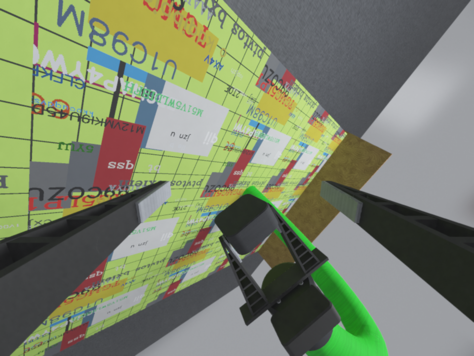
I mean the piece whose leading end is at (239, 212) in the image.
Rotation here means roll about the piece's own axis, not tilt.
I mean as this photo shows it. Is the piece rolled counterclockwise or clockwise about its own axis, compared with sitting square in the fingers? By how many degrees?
Counterclockwise, 7°
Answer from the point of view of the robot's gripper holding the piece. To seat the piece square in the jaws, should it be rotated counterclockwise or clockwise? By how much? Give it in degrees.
Counterclockwise, 7°
